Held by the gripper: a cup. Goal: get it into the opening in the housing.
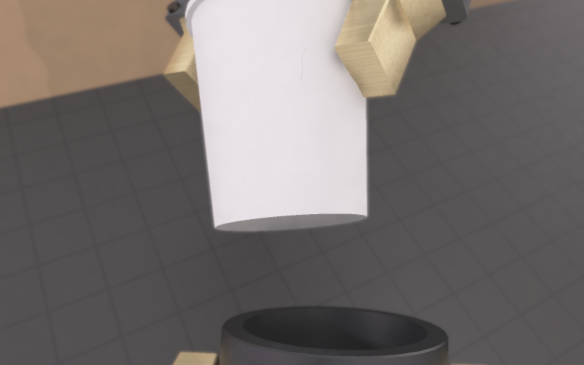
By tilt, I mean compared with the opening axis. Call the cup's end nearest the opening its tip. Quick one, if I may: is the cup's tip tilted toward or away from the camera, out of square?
Toward
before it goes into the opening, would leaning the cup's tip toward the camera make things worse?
yes
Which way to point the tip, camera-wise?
Away from the camera.
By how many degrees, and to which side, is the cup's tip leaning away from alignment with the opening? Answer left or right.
7 degrees, right
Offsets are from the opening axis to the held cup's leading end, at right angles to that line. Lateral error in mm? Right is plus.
-12 mm
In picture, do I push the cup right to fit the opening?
Yes
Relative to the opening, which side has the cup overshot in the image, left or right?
Left
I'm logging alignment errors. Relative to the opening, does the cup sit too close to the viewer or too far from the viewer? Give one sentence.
It sits too far from the viewer.
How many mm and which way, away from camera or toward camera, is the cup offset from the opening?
6 mm away from the camera.
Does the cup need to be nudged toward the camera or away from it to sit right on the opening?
Toward it
